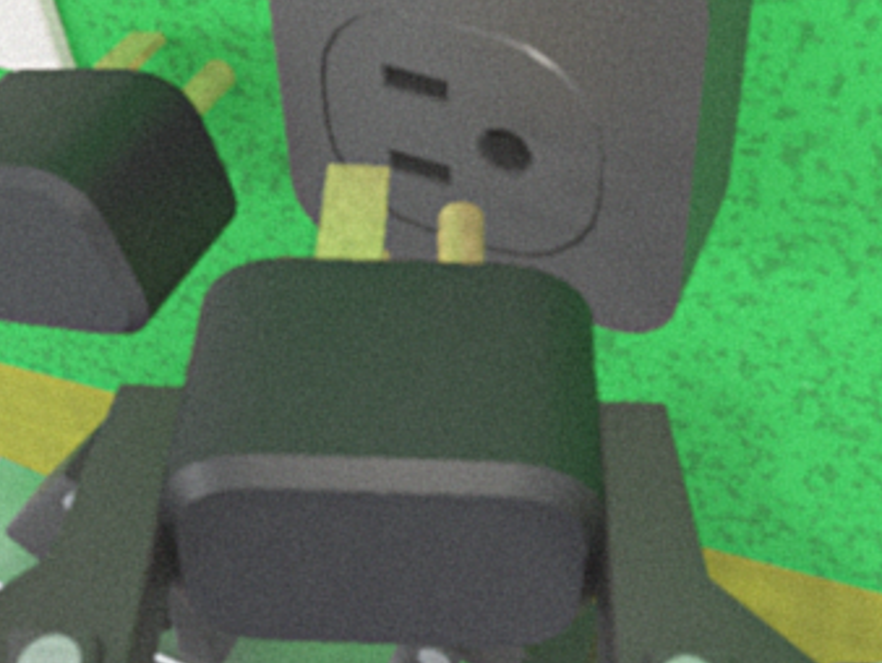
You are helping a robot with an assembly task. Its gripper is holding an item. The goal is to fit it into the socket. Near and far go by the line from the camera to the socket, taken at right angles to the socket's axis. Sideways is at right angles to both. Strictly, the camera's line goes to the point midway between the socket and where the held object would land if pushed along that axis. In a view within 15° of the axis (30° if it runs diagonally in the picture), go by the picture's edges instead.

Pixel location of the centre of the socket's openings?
x=457, y=138
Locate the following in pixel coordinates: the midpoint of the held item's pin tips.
x=407, y=212
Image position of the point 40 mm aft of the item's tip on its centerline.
x=383, y=551
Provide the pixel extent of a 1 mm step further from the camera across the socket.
6.0
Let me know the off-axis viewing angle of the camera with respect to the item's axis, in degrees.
45.9°
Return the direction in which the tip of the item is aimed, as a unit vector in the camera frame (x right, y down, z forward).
[0.02, -0.63, 0.78]
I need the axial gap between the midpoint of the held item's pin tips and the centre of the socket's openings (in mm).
13.1 mm
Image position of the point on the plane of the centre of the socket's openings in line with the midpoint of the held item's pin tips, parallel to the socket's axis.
x=458, y=140
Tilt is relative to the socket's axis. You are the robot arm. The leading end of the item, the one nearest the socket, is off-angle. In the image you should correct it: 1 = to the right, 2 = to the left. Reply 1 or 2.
1
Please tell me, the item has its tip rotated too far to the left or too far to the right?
Too far to the left.
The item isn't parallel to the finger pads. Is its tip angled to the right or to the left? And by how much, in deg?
0.0°
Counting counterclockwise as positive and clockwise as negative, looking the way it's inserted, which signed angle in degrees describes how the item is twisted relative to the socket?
-3.4°
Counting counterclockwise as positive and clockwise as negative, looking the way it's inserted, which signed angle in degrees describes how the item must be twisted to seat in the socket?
3.4°
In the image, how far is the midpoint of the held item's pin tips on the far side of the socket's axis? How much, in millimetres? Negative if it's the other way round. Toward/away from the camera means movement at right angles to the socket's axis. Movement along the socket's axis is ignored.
0.1
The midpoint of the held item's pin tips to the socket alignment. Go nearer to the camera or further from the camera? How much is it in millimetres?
Nearer, 0.1 mm
